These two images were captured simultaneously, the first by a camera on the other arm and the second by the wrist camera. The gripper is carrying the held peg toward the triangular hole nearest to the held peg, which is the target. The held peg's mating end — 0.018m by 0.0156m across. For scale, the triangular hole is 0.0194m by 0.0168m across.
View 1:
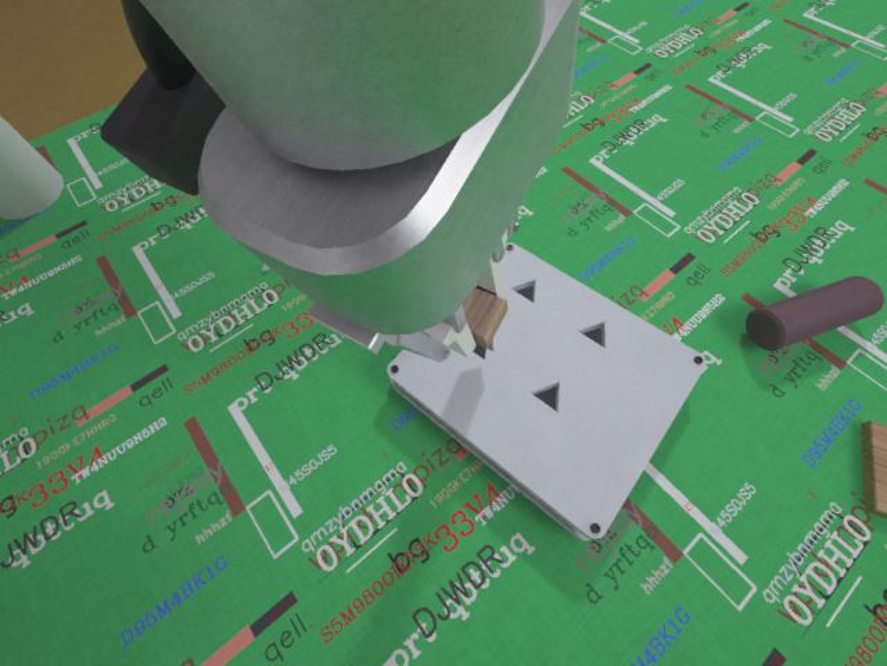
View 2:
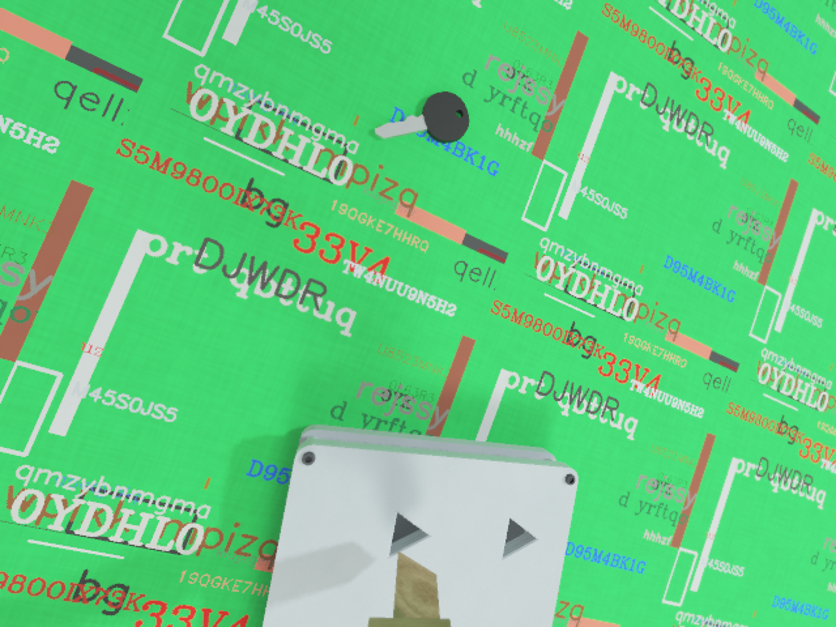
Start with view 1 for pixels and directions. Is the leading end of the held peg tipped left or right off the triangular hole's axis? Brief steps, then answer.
Leading end at [485, 338]
50 mm back along its center line: [475, 310]
If it were straight, that would be at [490, 295]
The difference has a component of 13.2 px left
At about 1.92 px/mm, that's 13.2 / 1.92 = 6.9 mm
Its tail end leans asin(6.9 / 50) = 8° that way, so its leading end points right
So: right
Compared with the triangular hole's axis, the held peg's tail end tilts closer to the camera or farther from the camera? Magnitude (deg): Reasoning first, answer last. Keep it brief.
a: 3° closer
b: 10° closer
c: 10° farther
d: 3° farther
If it were straight, the held peg would be seen about 28° from end-on
It's seen about 18° from end-on
Its tail end leans 28 - 18 = 10° closer to the camera, so its leading end points farther from the camera
So: b
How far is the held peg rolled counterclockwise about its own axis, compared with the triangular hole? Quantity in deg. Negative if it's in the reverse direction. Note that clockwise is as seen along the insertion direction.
9
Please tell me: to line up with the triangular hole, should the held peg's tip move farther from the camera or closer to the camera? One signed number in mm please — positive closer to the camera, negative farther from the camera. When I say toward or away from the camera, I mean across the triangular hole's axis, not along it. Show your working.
View 1: leading end at [485, 338], triangular hole at [477, 345]
View 2: leading end at [410, 571], triangular hole at [405, 535]
Let g be the gap along the axis, d the offset away from view 1's camera, and s the offset to the right in view 1
s ≈ 4.2 mm
In view 1 it looks 4.3 mm out along the axis: 0.45 g + 0.89 d - 0.01 s = 4.3
In view 2 it looks 12.4 mm out along the axis: 0.6 g - 0.08 d + 0.8 s = 12.4
Solving: g = 14.7 mm, d = -2.6 mm
So: -2.6
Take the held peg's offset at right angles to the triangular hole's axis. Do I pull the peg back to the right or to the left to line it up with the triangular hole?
left
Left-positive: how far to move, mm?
4.2 mm
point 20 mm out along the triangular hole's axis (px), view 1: [479, 330]
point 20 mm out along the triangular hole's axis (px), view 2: [415, 569]
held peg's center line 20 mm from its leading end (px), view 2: [409, 614]
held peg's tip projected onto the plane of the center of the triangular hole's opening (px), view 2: [403, 546]
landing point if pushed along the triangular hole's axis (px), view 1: [483, 349]
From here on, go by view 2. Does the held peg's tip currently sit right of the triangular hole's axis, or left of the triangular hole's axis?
left
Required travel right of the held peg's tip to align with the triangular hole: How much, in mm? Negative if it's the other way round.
2.1
